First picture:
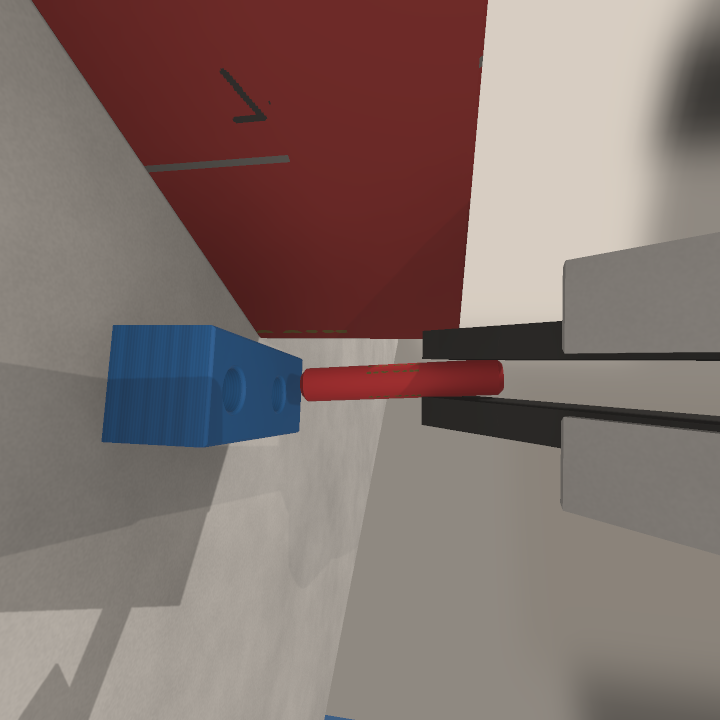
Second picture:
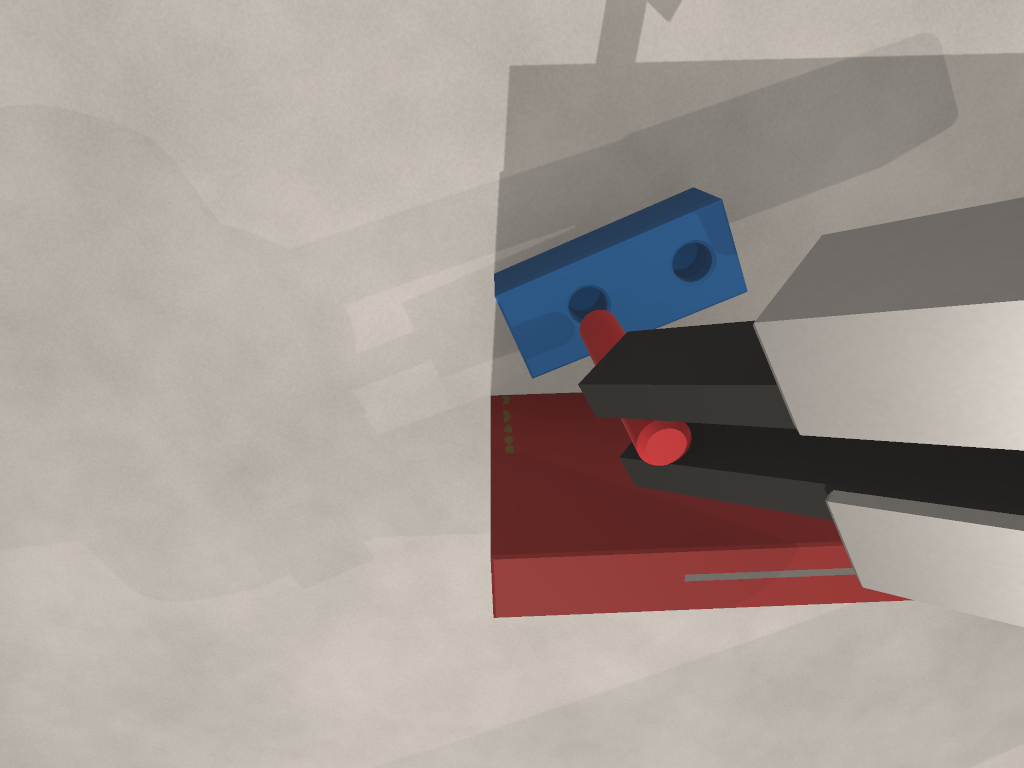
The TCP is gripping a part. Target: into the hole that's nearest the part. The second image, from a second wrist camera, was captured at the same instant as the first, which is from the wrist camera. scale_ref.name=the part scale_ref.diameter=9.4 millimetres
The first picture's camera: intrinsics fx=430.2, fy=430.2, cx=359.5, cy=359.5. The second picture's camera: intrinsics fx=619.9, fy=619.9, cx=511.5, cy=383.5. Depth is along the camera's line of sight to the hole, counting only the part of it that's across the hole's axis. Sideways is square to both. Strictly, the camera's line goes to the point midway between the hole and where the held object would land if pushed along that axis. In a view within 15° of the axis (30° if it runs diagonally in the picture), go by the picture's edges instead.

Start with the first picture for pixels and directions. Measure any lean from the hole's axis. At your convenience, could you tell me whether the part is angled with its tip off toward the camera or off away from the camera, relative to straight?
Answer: Away

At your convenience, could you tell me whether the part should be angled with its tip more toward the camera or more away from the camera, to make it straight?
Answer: Toward

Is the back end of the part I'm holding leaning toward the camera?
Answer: Yes.

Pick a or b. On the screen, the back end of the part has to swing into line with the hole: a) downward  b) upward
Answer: a

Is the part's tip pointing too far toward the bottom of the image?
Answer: Yes

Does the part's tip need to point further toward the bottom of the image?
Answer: No

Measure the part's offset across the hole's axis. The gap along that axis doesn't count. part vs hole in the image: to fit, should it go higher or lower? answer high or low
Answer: low

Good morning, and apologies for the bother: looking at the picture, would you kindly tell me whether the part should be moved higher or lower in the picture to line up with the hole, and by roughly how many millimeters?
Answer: Lower, by 2.9 mm
